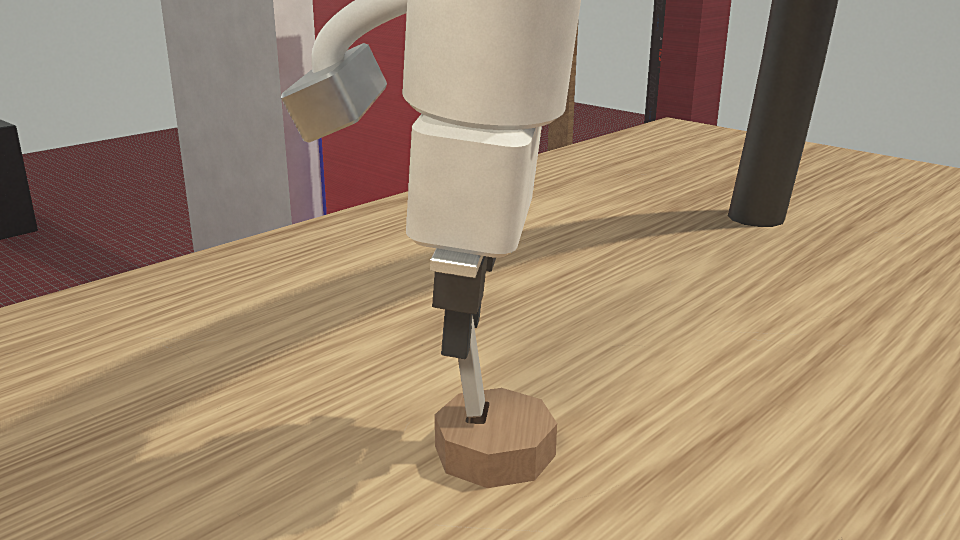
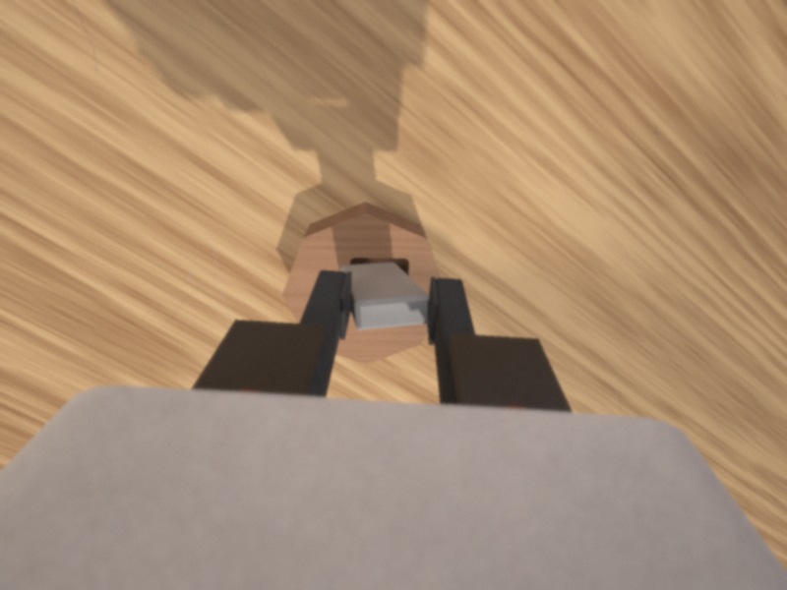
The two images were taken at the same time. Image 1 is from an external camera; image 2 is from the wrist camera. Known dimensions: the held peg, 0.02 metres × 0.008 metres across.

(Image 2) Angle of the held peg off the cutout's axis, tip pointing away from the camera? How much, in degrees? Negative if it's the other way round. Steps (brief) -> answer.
Tip at [368, 273]
50 mm back along its center line: [393, 312]
If it were straight, that would be at [368, 341]
The difference has a component of 26.0 px toward the camera
At about 3.35 px/mm, that's 26.0 / 3.35 = 7.8 mm
Its back end leans asin(7.8 / 50) = 9° that way, so its tip points away from the camera
=> 9
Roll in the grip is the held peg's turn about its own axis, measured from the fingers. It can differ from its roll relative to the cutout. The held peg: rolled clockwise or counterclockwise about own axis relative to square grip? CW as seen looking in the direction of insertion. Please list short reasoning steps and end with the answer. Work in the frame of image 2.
Across its tip, its midline runs from [344, 275] to [392, 272]
Square in the fingers, that would run from [344, 273] to [392, 274]
So it's rolled about 6° counterclockwise
=> Counterclockwise
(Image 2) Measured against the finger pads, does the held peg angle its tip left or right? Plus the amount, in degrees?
Left, 11 deg
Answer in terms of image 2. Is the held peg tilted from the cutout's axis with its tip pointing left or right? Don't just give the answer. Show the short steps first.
Tip at [368, 273]
50 mm back along its center line: [393, 312]
If it were straight, that would be at [368, 341]
The difference has a component of 26.0 px right
At about 3.8 px/mm, that's 26.0 / 3.8 = 6.8 mm
Its back end leans asin(6.8 / 50) = 8° that way, so its tip points left
=> Left
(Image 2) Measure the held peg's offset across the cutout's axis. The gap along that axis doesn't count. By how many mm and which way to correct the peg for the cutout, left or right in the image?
4.2 mm right
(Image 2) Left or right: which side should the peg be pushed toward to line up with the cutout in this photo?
right
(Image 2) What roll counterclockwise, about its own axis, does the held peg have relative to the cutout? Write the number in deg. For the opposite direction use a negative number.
2
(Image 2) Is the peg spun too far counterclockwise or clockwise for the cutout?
Counterclockwise
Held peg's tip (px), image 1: [476, 410]
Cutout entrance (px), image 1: [477, 412]
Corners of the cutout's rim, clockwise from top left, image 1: [470, 400], [490, 401], [485, 424], [464, 423]
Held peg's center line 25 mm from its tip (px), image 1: [469, 365]
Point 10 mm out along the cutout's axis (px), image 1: [477, 395]
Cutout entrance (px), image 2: [379, 270]
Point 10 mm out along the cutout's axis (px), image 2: [380, 280]
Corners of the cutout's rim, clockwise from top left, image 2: [349, 257], [409, 258], [408, 283], [349, 283]
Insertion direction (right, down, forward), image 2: [-0.06, -0.41, 0.91]
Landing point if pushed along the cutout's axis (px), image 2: [368, 270]
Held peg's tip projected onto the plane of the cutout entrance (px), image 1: [476, 416]
